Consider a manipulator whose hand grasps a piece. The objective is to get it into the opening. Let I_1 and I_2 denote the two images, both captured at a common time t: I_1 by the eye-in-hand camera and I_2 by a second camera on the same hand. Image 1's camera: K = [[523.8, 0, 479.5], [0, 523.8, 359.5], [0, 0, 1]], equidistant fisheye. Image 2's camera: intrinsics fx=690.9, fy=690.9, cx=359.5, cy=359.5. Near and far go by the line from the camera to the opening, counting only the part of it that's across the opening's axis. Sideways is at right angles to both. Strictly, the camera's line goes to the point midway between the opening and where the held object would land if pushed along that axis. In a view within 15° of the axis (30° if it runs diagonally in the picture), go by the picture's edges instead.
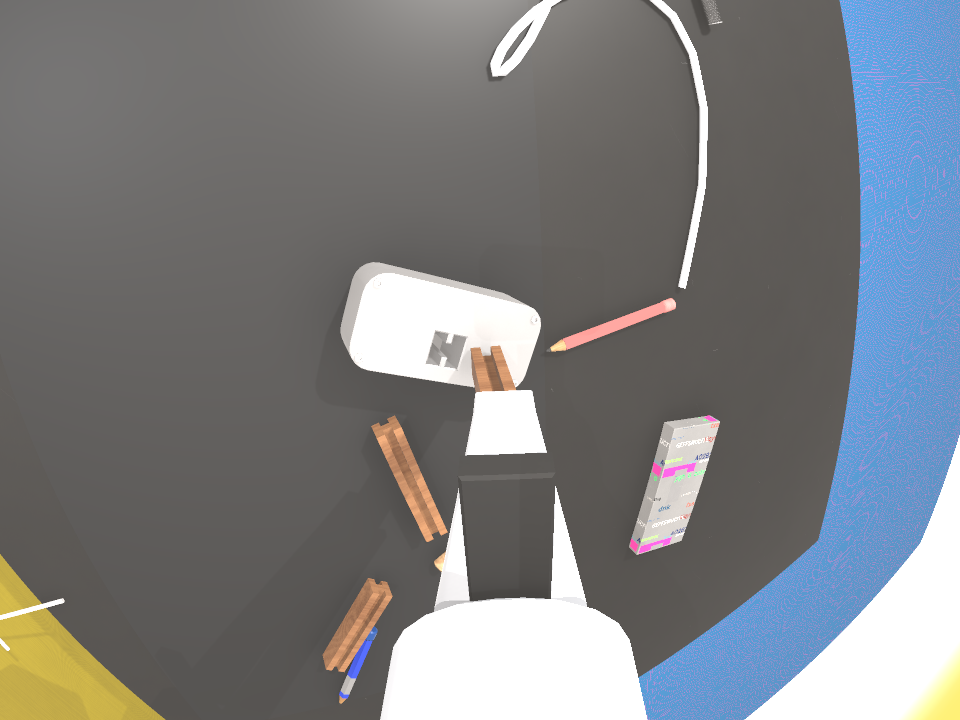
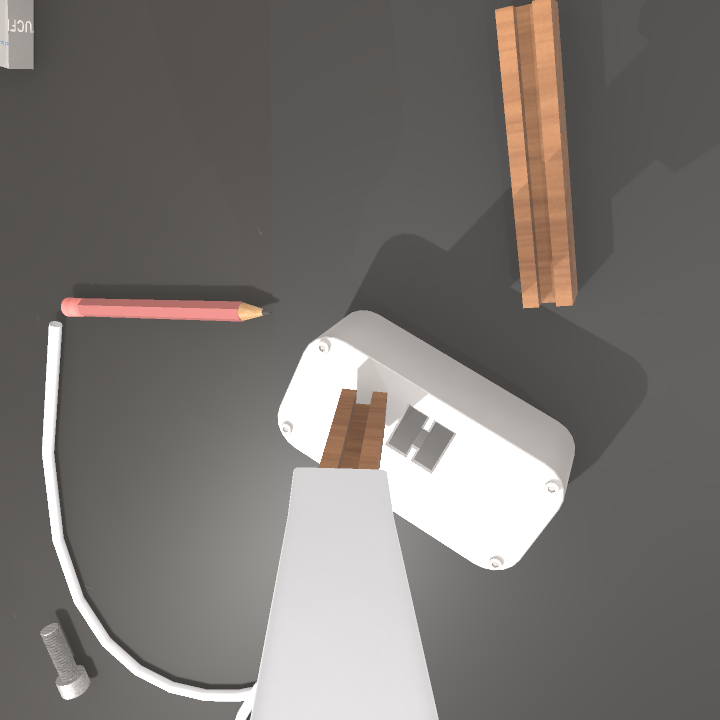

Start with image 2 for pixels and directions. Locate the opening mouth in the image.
[419, 439]
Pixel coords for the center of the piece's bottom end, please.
[363, 411]
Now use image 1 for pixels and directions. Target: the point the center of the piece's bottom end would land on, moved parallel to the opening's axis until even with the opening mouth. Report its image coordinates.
[483, 357]
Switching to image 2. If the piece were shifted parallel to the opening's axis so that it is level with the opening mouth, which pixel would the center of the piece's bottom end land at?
[367, 406]
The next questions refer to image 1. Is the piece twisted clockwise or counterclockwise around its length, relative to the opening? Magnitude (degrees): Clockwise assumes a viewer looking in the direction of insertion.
21° counterclockwise
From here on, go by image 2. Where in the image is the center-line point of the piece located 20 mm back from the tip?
[357, 441]
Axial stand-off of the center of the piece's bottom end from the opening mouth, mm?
3.5 mm
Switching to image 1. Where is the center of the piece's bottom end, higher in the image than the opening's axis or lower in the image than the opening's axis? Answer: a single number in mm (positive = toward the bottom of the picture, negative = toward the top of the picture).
6.1
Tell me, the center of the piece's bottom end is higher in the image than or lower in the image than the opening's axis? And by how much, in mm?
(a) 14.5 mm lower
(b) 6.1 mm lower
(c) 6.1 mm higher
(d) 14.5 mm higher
b
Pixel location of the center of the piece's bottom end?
[485, 360]
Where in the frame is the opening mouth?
[447, 351]
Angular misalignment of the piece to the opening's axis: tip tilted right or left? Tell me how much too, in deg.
17° right
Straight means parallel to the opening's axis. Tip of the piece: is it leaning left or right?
Right.
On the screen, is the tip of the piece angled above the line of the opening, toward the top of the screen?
Yes
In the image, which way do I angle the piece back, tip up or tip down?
Tip down
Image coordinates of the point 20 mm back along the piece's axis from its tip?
[491, 378]
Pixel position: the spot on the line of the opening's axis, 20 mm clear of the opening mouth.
[462, 365]
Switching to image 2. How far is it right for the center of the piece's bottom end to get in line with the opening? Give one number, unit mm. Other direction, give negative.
19.1
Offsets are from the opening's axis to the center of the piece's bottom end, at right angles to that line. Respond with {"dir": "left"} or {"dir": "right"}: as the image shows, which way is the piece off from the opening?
{"dir": "left"}
